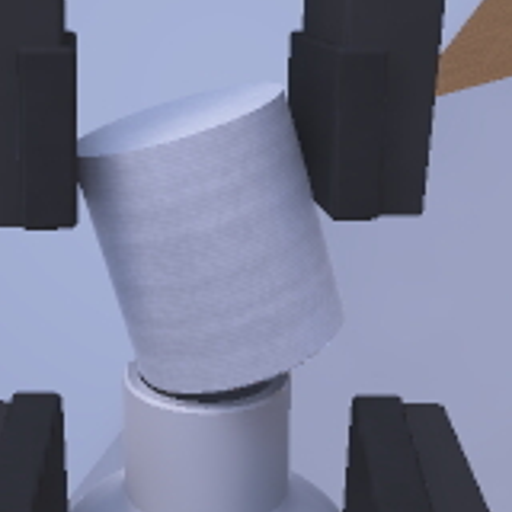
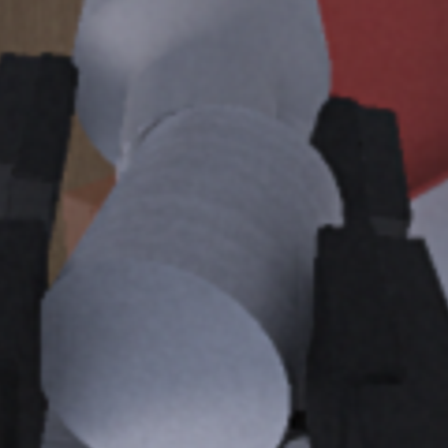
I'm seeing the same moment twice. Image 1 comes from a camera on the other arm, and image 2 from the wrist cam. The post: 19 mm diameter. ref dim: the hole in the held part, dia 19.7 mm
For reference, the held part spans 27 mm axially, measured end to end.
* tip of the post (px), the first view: (207, 370)
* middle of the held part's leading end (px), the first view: (242, 337)
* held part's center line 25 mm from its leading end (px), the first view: (180, 130)
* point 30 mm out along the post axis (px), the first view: (210, 109)
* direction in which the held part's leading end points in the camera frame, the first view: [0.28, 0.95, 0.16]
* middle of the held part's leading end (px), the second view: (235, 200)
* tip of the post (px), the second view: (199, 179)
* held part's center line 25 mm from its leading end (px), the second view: (162, 362)
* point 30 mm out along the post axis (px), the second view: (198, 389)
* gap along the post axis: 4 mm
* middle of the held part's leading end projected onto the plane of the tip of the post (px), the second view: (234, 179)
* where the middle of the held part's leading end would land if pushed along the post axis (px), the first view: (241, 368)
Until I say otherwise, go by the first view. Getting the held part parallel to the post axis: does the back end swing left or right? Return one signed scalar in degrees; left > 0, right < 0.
-17
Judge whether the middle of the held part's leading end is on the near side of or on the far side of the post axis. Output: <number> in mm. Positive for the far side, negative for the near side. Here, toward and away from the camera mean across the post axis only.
1
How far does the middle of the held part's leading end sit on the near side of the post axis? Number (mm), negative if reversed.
-1
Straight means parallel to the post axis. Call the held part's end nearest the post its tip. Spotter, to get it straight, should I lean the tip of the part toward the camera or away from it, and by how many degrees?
Toward the camera, 2°
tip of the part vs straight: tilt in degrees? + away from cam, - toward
+2°
